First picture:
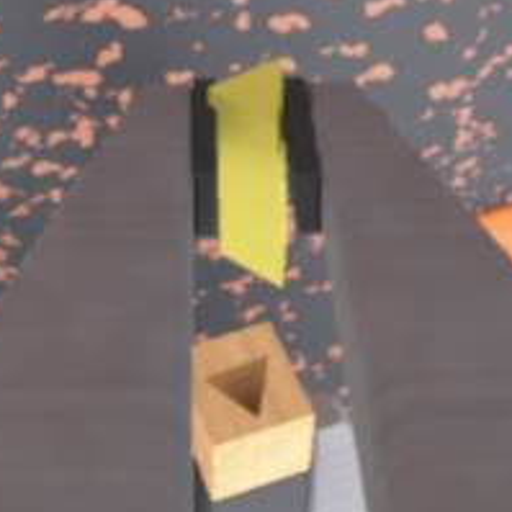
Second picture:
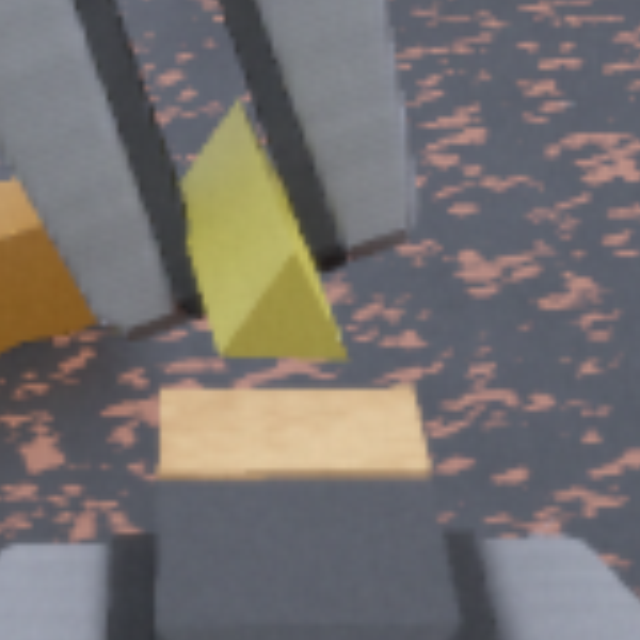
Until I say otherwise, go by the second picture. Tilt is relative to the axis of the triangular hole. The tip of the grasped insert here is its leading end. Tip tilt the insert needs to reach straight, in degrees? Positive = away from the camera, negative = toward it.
-5°

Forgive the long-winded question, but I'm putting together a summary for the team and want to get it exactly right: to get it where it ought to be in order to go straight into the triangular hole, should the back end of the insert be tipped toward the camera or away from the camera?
Away

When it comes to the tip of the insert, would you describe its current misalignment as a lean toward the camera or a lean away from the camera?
Away

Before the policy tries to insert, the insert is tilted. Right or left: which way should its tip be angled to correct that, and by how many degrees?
Left, 5 degrees

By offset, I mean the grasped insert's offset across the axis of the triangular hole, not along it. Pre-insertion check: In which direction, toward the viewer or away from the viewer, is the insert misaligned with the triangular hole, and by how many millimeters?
Toward the viewer, 2 mm

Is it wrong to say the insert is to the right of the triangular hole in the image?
No
